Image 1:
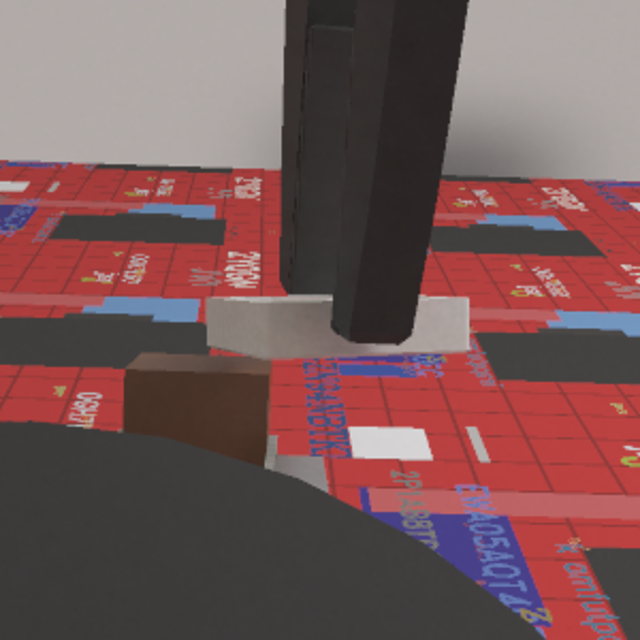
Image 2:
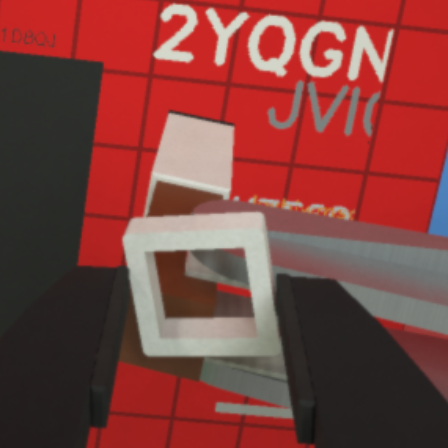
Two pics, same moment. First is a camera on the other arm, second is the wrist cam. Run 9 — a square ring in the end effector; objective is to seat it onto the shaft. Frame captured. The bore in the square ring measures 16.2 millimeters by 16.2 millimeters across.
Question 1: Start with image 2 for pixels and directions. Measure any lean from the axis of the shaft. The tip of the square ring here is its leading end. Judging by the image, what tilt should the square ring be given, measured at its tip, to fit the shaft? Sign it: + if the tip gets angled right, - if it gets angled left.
-3°

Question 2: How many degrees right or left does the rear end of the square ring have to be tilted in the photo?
3° right.

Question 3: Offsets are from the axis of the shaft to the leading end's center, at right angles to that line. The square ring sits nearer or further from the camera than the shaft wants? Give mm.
Nearer, 14.1 mm.

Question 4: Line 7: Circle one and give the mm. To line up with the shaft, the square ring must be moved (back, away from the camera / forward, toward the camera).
Back, away from the camera, 14.1 mm

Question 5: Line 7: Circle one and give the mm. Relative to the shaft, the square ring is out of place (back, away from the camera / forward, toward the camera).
Forward, toward the camera, 14.1 mm

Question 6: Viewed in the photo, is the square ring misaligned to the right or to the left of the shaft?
Right

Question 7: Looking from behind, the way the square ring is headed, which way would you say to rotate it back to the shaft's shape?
Clockwise.

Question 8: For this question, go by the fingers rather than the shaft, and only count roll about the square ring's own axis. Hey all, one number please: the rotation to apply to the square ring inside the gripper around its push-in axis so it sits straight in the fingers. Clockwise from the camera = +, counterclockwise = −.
9°

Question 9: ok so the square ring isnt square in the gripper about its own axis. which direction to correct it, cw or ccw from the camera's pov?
cw

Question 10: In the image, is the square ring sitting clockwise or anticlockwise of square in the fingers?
anticlockwise

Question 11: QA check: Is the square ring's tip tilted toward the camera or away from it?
The tip is tilted 3° toward the camera.

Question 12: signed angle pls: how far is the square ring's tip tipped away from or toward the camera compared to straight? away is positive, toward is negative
-3°
